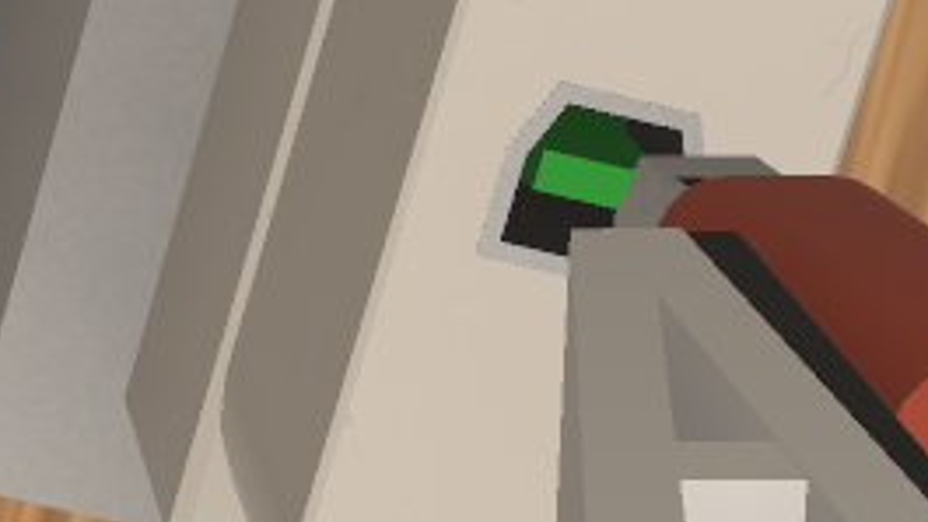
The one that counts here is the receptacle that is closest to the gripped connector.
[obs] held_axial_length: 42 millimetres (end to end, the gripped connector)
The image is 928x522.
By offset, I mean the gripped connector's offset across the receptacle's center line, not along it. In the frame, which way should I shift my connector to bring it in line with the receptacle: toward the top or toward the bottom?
bottom
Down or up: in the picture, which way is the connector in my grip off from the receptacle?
up
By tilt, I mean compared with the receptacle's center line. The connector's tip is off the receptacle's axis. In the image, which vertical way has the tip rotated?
Down
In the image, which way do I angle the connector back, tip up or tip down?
Tip up
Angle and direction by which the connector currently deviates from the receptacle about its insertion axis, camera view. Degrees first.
13.9° counterclockwise
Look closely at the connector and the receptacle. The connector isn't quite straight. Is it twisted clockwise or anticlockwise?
anticlockwise
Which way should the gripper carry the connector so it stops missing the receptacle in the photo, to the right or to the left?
It should carry it to the left.
